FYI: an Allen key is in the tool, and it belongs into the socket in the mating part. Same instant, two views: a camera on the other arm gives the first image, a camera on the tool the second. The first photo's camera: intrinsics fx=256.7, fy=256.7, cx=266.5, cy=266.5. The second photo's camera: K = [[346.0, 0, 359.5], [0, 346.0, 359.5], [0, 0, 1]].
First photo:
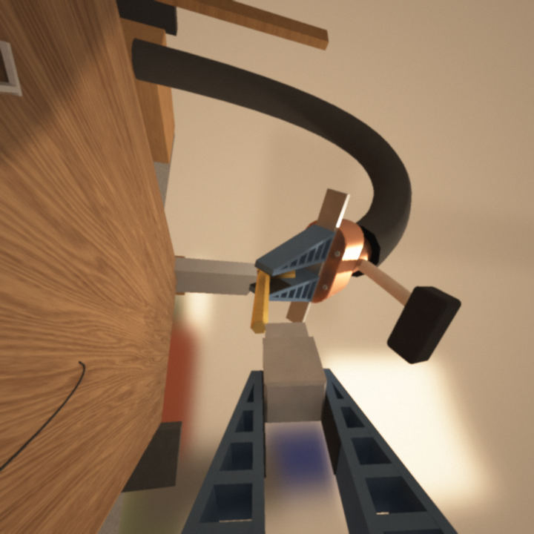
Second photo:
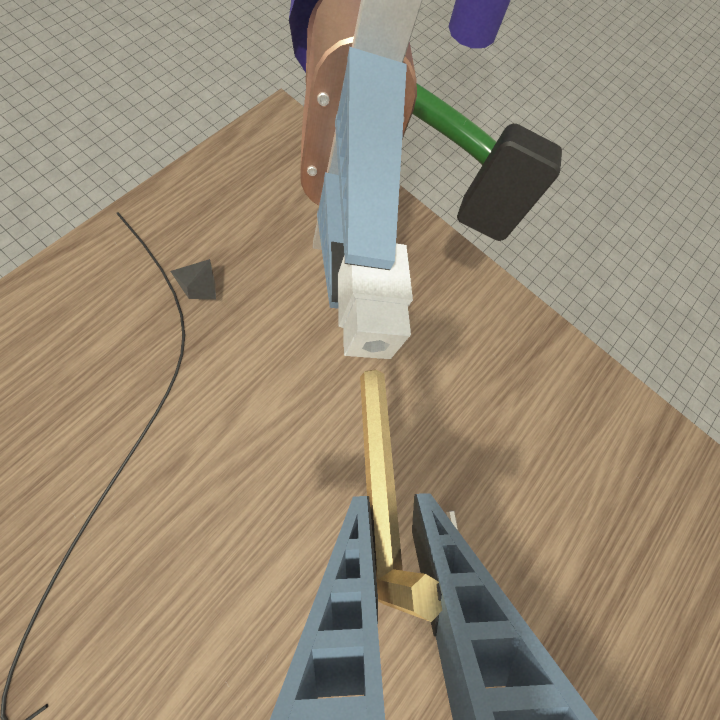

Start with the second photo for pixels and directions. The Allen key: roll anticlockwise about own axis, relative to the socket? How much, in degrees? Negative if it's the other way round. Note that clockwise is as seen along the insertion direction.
-4
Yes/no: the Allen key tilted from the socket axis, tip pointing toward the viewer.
no
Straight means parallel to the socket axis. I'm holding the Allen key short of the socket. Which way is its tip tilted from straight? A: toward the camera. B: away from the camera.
B
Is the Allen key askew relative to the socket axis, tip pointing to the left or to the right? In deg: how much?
1° left
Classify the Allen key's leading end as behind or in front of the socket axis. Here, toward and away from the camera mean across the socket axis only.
behind
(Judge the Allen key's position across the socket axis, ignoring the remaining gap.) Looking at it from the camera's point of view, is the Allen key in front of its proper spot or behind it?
behind
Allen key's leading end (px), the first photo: [259, 328]
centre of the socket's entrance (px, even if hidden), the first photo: [284, 337]
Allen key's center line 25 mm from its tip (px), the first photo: [261, 303]
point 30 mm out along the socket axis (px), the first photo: [279, 305]
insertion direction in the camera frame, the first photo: [0.04, 0.40, -0.92]
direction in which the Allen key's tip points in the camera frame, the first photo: [-0.02, 0.40, -0.92]
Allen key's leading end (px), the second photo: [372, 373]
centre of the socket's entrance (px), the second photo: [375, 346]
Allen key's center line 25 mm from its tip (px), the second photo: [376, 438]
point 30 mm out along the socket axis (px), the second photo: [381, 431]
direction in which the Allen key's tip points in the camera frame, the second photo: [-0.05, -0.89, 0.46]
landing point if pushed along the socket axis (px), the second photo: [371, 361]
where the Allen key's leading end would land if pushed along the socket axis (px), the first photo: [259, 334]
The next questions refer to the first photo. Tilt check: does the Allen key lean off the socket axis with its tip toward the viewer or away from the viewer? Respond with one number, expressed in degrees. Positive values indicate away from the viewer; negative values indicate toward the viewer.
0
